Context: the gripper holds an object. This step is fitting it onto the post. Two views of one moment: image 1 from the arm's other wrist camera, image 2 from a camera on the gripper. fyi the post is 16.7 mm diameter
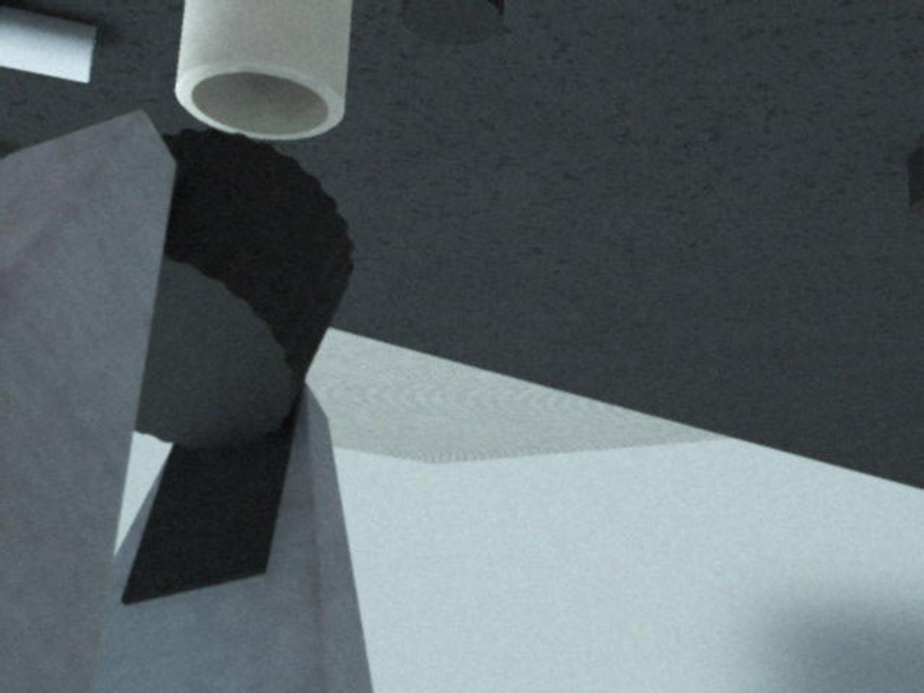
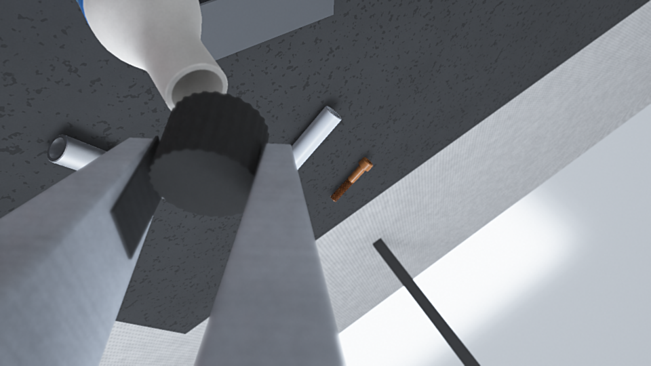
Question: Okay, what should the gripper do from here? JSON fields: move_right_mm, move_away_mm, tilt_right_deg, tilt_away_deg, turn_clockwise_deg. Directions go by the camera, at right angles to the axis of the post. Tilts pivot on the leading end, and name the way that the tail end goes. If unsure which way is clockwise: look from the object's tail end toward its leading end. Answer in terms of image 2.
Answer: {"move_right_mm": 0.4, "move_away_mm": -1.2, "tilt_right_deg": 32, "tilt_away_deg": 13, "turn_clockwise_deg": 0}
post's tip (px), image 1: (260, 105)
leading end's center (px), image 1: (237, 233)
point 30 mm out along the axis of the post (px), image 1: (233, 398)
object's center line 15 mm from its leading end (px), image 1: (174, 335)
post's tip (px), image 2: (198, 92)
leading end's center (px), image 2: (220, 129)
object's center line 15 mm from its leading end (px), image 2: (208, 176)
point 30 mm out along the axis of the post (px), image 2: (250, 172)
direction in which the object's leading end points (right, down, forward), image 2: [0.02, -0.78, 0.62]
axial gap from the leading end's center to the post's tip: 13.5 mm
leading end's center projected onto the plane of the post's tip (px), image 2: (198, 96)
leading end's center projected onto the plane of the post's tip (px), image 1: (249, 107)
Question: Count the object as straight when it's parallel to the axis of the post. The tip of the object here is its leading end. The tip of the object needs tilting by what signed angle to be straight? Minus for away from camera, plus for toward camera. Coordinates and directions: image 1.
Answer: +29.8°
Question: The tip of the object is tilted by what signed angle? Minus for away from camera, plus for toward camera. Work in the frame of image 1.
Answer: -29.8°
